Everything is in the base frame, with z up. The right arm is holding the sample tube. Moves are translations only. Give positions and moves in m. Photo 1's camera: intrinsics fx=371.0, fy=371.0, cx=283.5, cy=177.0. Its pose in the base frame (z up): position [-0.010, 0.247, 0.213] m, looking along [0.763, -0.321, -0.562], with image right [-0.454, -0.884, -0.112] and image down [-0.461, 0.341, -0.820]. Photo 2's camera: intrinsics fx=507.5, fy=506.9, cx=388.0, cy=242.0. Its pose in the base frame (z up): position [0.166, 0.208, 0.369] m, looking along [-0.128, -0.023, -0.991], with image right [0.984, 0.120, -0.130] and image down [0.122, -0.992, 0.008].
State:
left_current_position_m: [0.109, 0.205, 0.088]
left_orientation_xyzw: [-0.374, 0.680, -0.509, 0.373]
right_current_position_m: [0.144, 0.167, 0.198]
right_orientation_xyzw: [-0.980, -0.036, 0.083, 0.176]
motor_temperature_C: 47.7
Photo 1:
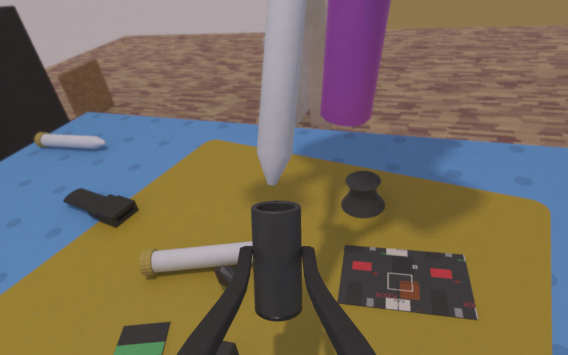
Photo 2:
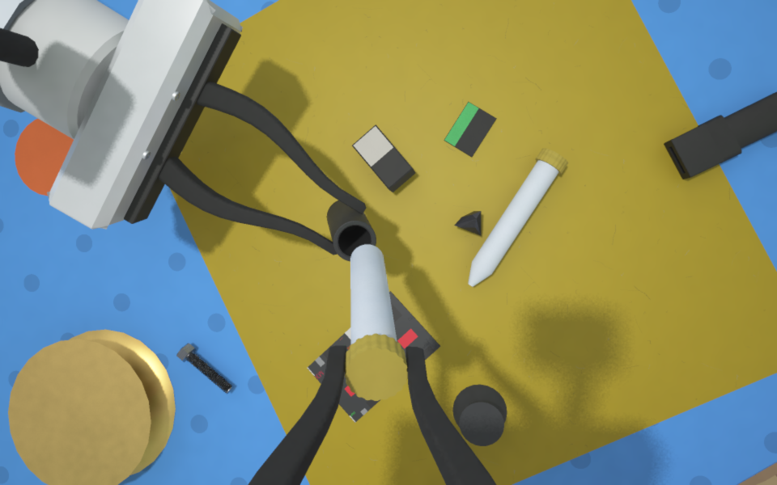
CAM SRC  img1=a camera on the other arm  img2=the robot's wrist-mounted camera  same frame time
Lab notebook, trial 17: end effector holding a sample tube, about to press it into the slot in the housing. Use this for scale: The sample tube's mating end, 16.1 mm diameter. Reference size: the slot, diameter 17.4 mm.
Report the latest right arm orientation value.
[-0.980, -0.036, 0.083, 0.176]
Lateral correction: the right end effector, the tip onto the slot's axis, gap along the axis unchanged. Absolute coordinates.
[0.140, 0.167, 0.200]
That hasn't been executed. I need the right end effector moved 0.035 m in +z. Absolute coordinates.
[0.144, 0.167, 0.233]
